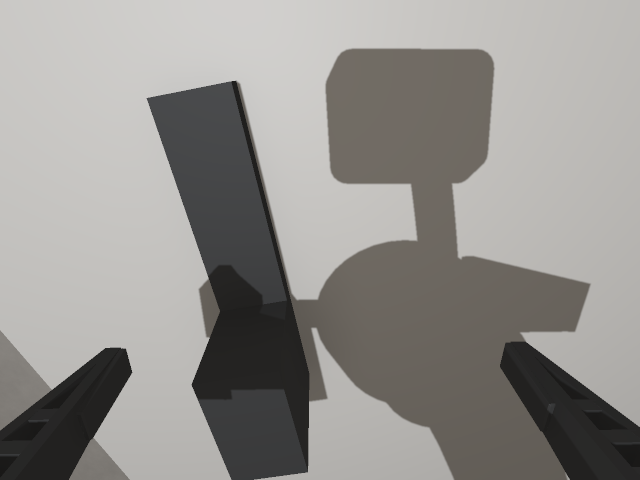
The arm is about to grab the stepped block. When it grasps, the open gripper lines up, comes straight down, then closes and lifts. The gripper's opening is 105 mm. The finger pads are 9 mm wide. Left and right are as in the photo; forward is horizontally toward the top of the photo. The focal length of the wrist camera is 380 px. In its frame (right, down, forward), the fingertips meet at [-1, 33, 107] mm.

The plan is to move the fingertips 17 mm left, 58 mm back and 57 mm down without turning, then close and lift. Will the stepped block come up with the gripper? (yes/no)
yes

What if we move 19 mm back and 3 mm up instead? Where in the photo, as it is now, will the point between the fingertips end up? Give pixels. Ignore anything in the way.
[317, 415]

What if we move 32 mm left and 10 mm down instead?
[212, 334]
